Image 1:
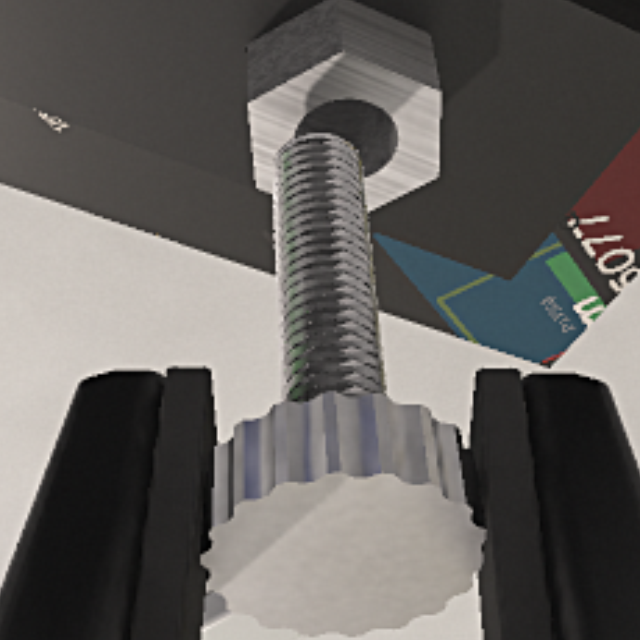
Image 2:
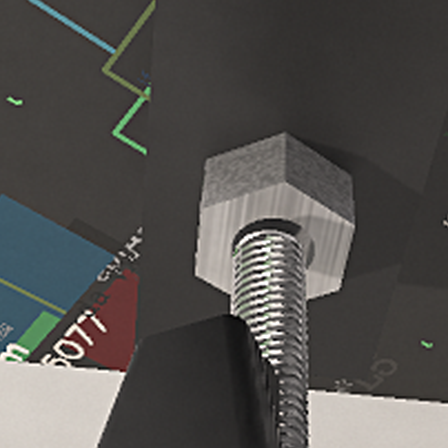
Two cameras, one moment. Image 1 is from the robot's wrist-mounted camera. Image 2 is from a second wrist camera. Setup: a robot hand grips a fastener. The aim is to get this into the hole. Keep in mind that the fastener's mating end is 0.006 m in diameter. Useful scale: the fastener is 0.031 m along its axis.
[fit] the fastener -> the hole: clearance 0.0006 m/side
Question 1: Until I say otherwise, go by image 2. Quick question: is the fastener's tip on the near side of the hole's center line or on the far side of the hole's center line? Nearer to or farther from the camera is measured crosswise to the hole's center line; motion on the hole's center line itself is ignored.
Near side
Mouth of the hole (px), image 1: (346, 141)
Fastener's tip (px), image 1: (317, 165)
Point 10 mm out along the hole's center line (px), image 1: (355, 240)
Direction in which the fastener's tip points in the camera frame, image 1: [-0.06, -0.70, 0.72]
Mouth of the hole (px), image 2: (273, 250)
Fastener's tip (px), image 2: (269, 255)
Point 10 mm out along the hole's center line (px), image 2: (272, 334)
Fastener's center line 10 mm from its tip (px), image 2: (268, 342)
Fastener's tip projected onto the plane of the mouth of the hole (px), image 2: (269, 231)
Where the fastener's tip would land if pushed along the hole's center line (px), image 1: (315, 136)
